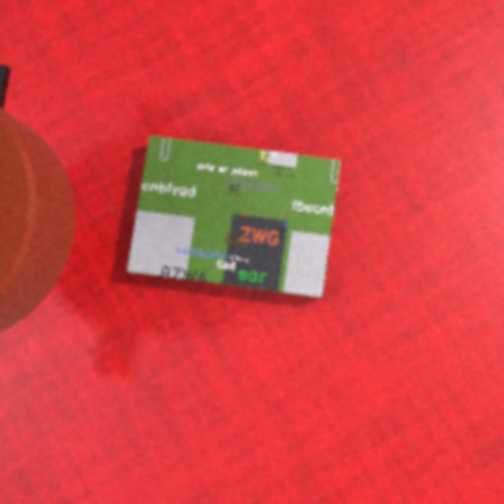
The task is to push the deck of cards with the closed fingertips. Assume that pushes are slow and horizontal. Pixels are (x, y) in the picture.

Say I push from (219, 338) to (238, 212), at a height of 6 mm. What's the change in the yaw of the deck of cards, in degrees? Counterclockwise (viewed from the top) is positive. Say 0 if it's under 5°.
0
